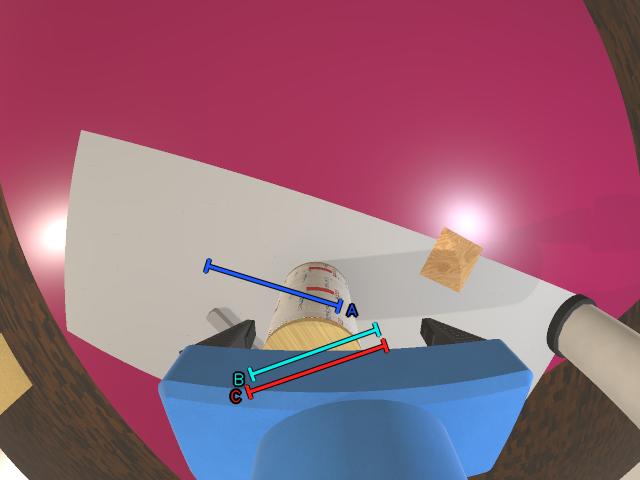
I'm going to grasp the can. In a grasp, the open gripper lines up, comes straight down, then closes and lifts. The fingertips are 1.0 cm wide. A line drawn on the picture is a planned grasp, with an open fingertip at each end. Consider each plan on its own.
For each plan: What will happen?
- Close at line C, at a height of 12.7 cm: The fingers miss it, and close on air.
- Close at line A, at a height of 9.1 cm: A finger hits the can on the way in.
